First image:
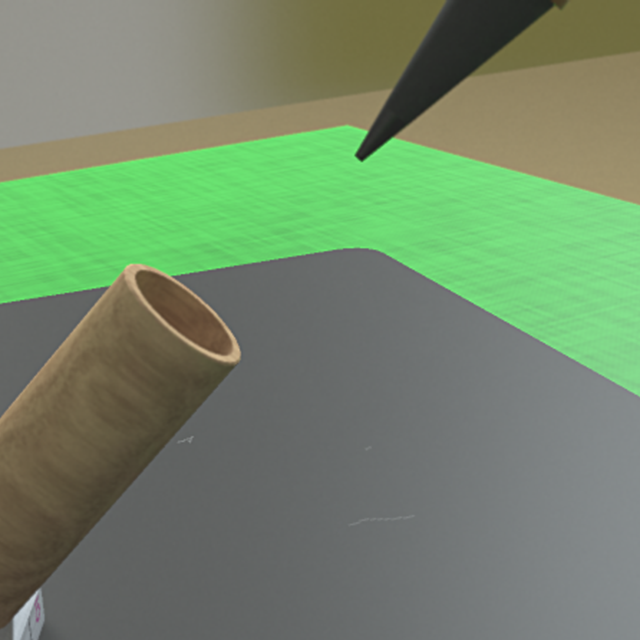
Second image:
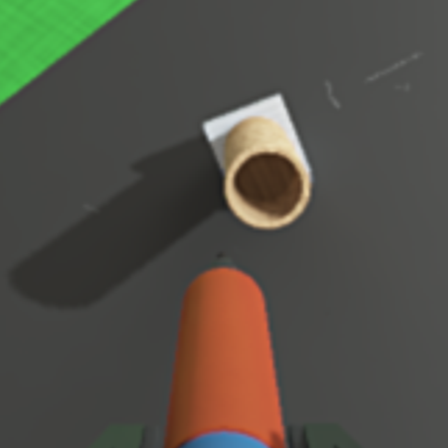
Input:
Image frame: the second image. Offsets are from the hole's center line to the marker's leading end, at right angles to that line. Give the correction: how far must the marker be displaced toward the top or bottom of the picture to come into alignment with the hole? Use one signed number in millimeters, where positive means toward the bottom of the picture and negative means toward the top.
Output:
-8 mm
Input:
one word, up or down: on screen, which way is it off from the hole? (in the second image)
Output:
down
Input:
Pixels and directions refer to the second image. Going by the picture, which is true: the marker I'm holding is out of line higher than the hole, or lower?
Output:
lower
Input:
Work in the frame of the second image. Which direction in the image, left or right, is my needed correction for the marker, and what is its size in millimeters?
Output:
Right, 13 mm
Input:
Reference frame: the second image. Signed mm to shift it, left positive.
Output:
-13 mm
